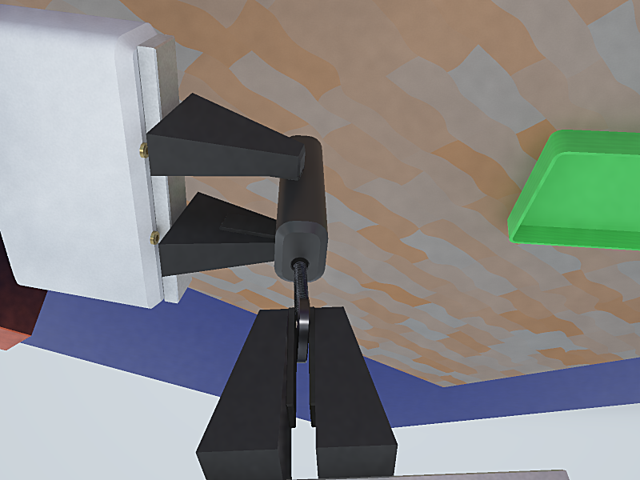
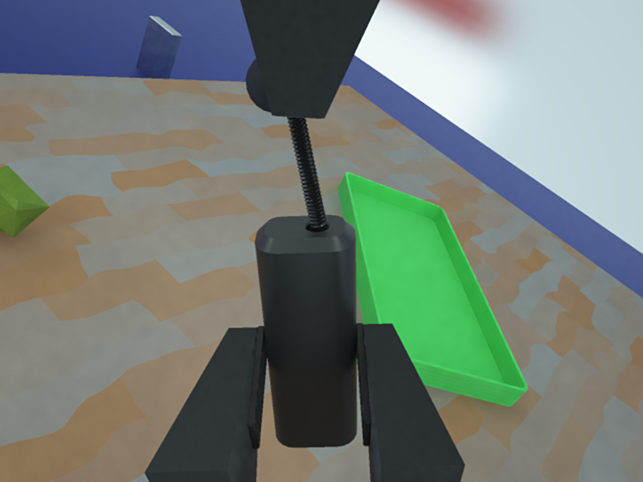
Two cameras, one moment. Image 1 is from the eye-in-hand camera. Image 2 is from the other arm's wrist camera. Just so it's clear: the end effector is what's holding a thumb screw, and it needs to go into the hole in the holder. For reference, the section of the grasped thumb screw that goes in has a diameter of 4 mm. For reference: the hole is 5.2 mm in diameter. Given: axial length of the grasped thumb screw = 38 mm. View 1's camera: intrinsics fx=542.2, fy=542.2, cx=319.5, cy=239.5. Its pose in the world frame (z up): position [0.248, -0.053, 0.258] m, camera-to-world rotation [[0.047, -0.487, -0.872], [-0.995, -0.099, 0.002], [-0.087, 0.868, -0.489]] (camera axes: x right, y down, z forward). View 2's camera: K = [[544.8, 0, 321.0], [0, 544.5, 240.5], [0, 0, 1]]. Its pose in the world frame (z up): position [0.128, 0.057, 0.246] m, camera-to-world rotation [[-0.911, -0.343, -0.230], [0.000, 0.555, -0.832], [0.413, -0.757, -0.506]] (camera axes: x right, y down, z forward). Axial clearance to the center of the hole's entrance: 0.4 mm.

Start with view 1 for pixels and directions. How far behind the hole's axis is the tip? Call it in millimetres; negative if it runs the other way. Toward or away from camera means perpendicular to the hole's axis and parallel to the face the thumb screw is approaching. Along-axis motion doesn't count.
0.3
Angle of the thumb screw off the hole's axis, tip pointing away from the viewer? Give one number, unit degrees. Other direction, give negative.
8.4
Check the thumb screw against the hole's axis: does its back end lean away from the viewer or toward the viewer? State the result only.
Toward
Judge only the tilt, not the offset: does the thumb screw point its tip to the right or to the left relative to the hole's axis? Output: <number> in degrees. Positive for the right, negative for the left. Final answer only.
-1.5
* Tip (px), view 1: (299, 266)
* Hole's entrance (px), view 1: (299, 265)
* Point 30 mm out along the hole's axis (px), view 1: (299, 336)
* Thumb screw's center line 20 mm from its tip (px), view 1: (301, 303)
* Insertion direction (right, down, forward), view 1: [-0.03, -0.57, 0.82]
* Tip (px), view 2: (318, 224)
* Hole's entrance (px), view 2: (317, 226)
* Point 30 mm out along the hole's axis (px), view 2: (311, 92)
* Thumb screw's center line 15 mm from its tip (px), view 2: (305, 162)
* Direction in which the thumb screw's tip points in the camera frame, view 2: [0.18, 0.87, 0.46]
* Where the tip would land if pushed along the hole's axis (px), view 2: (318, 226)
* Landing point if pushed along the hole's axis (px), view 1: (299, 266)
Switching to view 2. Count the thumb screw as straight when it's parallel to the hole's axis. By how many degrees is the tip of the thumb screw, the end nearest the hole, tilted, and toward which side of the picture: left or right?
8.4° to the right
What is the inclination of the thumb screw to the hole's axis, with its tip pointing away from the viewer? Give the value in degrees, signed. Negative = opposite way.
-1.3
